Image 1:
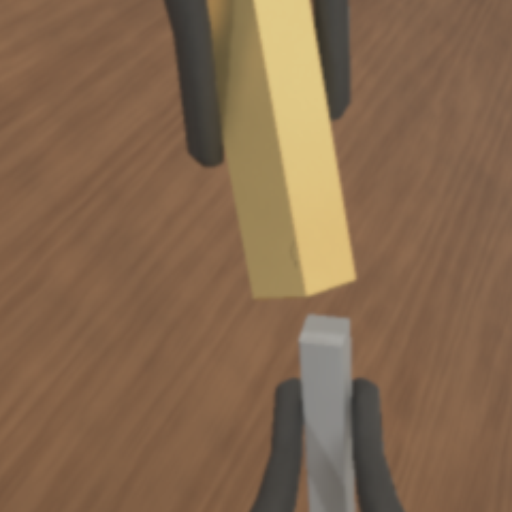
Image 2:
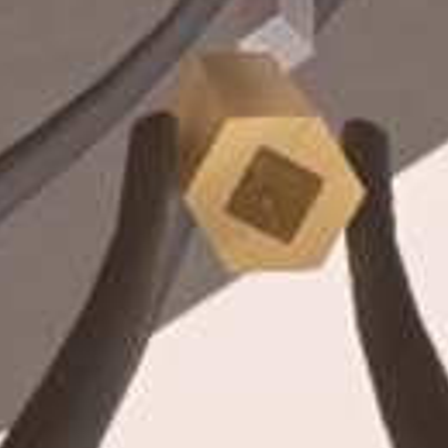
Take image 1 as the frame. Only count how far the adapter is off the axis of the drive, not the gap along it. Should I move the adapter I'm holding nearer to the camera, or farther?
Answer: I should move it farther.
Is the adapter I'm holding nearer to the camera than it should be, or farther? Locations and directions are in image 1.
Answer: It's nearer than it should be.
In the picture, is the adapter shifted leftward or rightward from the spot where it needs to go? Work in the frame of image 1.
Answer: It's shifted leftward.
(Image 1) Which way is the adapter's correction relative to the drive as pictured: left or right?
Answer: Right
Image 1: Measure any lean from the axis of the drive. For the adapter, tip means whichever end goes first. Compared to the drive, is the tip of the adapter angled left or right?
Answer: Right.
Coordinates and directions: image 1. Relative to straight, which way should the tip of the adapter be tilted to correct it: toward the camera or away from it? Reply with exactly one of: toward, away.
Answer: away
